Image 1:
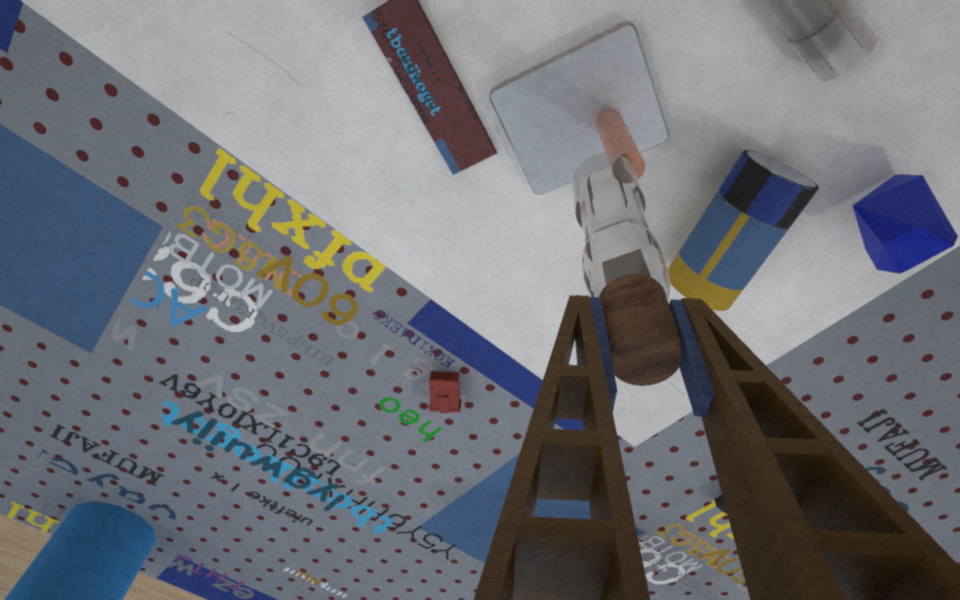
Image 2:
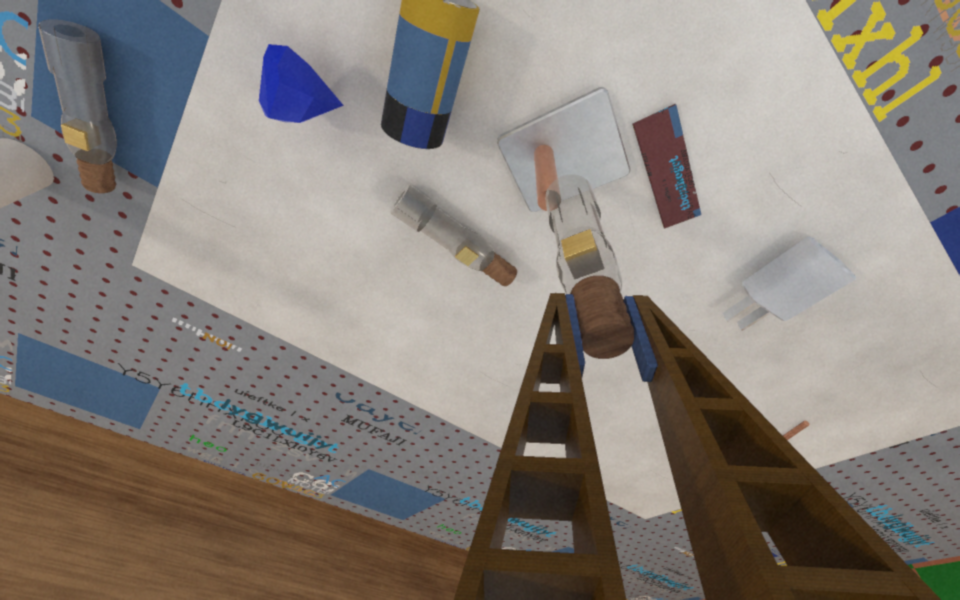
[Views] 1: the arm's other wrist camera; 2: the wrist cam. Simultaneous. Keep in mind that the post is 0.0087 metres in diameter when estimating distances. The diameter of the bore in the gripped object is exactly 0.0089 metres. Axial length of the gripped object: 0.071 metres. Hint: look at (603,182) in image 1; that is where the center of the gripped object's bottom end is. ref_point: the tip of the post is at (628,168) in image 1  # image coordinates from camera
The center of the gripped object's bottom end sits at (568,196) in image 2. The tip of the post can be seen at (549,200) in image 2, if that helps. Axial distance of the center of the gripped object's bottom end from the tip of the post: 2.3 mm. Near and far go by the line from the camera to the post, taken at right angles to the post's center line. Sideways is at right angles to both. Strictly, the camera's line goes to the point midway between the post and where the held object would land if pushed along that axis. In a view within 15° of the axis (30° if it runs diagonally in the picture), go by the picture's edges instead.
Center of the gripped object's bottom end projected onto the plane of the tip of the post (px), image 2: (568,193)
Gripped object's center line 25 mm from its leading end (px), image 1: (614,226)
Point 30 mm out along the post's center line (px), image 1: (650,217)
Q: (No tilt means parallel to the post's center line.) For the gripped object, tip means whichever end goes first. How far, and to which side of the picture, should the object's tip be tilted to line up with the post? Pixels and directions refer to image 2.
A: 2° to the right
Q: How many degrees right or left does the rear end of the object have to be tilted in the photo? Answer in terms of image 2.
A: 2° left.
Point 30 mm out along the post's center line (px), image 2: (554,248)
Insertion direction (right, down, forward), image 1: [0.06, -0.56, 0.83]
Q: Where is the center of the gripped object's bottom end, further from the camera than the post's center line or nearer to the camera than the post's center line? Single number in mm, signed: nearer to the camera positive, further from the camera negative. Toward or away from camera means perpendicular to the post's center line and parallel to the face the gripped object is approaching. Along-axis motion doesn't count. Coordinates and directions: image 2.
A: 1.5
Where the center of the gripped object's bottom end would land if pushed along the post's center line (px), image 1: (602,178)
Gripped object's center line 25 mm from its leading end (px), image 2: (578,233)
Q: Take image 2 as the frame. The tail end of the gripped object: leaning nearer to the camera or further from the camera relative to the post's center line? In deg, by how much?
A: 1° nearer
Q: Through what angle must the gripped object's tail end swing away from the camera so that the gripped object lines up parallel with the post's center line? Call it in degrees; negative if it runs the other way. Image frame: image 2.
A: 1
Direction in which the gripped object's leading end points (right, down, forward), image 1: [0.08, -0.58, 0.81]
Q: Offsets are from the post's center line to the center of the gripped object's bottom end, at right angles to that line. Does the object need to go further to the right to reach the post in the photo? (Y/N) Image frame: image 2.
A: N
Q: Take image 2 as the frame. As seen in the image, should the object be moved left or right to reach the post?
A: Left
